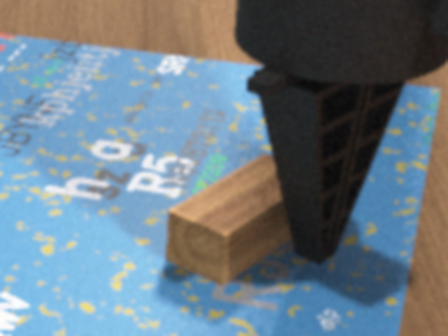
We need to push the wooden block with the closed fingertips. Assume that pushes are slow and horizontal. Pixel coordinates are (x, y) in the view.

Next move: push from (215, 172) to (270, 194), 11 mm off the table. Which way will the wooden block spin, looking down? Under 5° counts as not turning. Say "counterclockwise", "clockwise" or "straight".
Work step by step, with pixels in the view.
In the view, it goes mostly right.
The center of mass is at (244, 216).
The push's line passes above the center of mass.
Pushing right, above the center of mass, turns it clockwise.
Answer: clockwise
